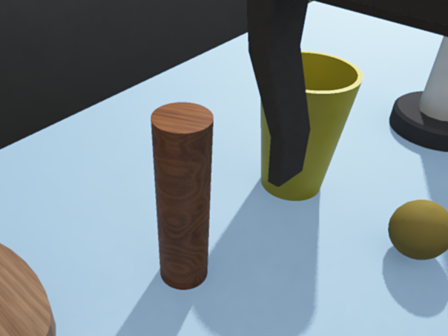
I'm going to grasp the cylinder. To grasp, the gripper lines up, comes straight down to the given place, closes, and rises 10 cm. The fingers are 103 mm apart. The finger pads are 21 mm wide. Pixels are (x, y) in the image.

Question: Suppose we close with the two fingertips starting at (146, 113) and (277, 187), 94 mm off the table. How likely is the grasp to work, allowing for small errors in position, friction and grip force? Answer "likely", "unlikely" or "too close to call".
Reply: too close to call
